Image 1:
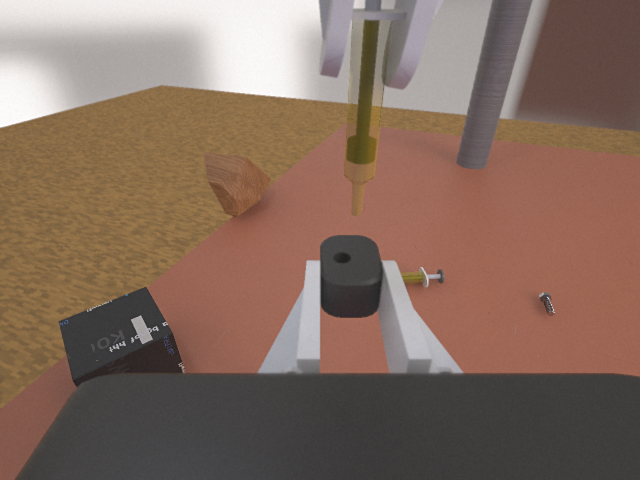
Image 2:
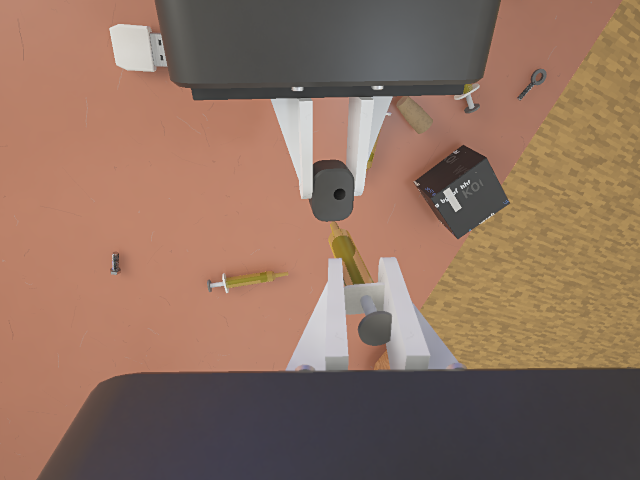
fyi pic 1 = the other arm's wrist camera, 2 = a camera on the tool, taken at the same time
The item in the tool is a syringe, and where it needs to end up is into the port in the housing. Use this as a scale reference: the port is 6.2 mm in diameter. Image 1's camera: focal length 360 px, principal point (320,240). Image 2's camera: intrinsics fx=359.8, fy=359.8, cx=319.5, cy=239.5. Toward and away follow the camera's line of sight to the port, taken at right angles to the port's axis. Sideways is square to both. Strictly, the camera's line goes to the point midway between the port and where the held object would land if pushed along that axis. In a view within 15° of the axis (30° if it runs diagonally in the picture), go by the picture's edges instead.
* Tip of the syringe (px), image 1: (355,213)
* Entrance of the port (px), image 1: (342,257)
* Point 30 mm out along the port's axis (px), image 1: (345,178)
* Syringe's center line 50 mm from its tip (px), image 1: (368,56)
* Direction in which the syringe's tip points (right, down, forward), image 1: [-0.01, 0.80, 0.60]
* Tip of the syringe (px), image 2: (333,224)
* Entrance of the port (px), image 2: (339,194)
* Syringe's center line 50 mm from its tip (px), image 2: (358,282)
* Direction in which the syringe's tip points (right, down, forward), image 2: [-0.14, -0.45, 0.88]
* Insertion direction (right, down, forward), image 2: [-0.15, -0.48, 0.86]
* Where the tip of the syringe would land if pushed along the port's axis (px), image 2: (329,214)
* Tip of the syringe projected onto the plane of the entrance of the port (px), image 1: (354,240)
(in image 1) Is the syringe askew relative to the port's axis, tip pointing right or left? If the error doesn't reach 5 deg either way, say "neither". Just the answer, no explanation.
neither
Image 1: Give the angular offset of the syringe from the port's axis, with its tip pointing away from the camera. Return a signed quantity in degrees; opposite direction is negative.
+2
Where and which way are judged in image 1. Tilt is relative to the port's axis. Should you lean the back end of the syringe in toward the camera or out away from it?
away
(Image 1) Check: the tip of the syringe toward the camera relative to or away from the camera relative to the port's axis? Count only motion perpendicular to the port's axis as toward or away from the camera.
Away
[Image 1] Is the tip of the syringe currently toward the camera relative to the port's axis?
No
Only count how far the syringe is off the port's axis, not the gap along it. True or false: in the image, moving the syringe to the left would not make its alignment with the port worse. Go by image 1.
True
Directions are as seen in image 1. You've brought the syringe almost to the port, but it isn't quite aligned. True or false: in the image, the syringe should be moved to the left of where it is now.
True
